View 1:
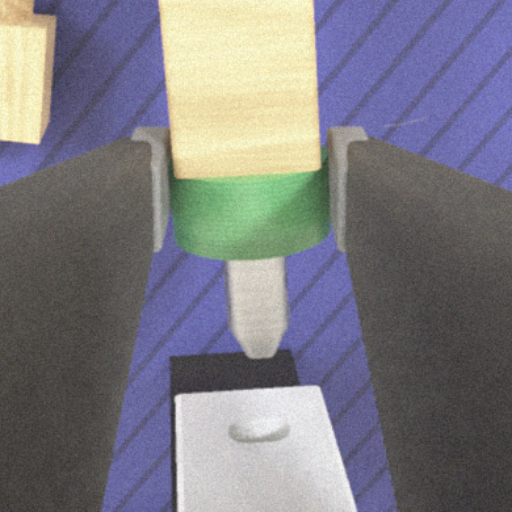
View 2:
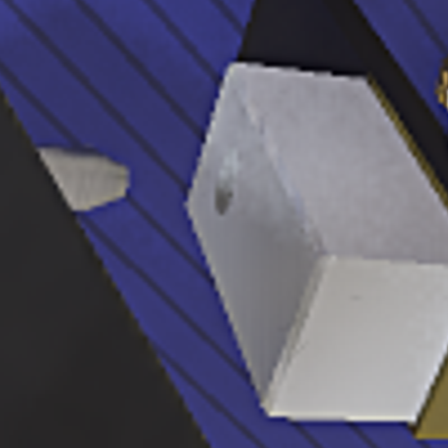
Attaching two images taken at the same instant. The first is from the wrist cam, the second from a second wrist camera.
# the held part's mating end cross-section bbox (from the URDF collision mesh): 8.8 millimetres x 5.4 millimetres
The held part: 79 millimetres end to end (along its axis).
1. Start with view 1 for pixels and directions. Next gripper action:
Tilt the held part's tail end 3 degrees to the right, pivoting on its tip. Roll it 5 degrees anticlockwise, as seen from its tail end. Shift the held part 2.8 mm away from the viewer. Then push it straight in.

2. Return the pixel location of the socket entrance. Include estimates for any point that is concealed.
[259, 430]

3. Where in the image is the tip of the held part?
[260, 353]

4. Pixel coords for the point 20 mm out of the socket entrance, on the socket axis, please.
[257, 308]

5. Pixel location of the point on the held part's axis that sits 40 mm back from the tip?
[242, 80]

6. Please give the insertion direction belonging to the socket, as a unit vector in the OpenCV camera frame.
[0.02, 0.96, 0.26]

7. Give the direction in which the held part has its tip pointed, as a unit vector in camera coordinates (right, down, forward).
[0.06, 0.97, 0.25]

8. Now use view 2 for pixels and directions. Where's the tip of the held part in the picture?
[125, 181]

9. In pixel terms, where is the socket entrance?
[226, 181]

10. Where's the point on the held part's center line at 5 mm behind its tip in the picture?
[86, 179]

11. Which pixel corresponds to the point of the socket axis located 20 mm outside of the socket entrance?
[77, 166]

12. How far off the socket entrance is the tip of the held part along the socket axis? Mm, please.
14.3 mm

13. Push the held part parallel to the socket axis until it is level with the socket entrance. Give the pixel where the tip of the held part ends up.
[232, 192]

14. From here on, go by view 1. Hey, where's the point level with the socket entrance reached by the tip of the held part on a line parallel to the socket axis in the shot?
[262, 441]
